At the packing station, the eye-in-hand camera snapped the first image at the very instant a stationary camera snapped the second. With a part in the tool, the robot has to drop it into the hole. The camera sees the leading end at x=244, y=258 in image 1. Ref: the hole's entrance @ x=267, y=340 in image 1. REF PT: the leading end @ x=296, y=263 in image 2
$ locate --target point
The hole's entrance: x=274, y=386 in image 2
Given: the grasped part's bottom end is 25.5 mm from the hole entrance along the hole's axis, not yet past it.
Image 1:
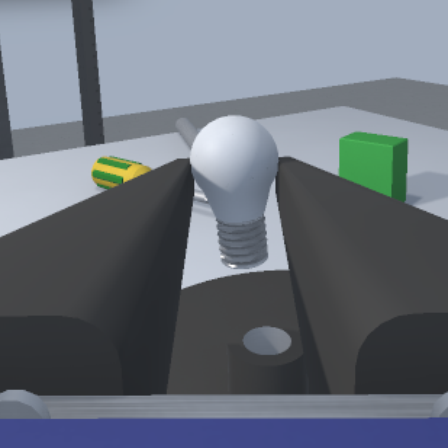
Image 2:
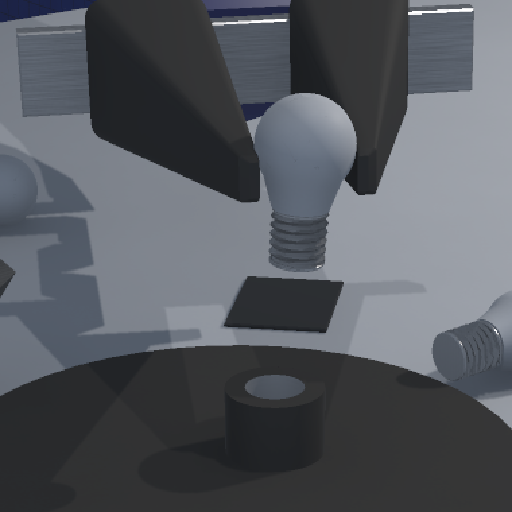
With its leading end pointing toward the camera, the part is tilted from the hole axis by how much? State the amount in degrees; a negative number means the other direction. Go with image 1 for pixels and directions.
0
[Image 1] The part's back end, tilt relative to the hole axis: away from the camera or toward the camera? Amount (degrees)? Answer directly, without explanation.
0 degrees
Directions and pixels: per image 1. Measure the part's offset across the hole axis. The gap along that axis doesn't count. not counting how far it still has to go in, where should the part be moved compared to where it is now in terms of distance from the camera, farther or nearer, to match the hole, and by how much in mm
farther, 4.7 mm
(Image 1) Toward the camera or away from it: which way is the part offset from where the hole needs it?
Toward
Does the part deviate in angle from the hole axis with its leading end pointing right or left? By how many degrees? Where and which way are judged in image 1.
4 degrees right
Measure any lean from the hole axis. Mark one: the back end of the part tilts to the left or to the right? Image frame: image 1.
left
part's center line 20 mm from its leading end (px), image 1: x=236, y=180
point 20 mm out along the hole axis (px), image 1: x=265, y=269
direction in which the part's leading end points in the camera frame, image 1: [0.11, 0.97, 0.23]
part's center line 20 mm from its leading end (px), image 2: x=303, y=169
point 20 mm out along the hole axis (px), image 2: x=274, y=297
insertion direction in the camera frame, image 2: [0.01, 0.91, 0.41]
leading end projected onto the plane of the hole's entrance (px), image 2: x=296, y=376
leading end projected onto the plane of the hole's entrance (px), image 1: x=247, y=351
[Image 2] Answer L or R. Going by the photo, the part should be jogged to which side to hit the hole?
L
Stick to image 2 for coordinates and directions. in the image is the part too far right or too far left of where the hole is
too far right
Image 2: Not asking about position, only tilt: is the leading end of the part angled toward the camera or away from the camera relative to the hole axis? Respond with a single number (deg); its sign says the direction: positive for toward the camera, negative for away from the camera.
1
